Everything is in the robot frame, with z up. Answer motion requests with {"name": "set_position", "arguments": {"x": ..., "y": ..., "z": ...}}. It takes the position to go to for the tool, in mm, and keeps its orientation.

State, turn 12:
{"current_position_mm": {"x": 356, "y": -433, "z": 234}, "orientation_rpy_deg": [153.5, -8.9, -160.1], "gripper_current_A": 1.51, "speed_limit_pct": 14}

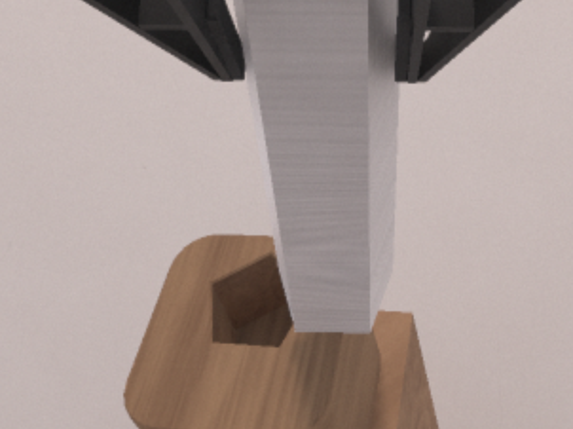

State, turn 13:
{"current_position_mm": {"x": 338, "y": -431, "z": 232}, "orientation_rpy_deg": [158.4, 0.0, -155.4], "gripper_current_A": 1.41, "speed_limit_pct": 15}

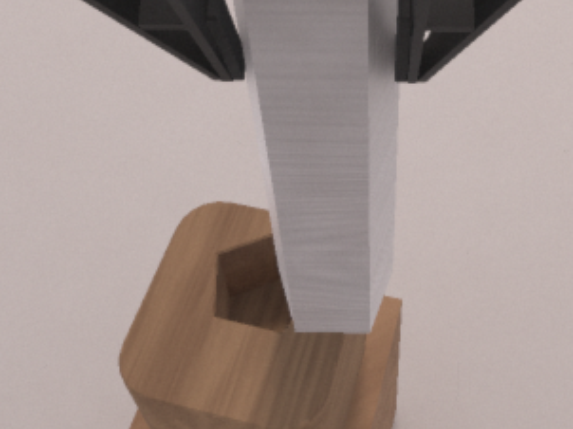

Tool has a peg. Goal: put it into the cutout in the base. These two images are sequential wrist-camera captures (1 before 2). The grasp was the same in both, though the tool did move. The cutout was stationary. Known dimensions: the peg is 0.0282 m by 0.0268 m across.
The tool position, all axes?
{"x": 338, "y": -431, "z": 232}

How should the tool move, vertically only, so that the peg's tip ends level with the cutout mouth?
{"name": "set_position", "arguments": {"x": 338, "y": -431, "z": 220}}

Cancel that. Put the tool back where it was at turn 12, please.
{"name": "set_position", "arguments": {"x": 356, "y": -433, "z": 234}}
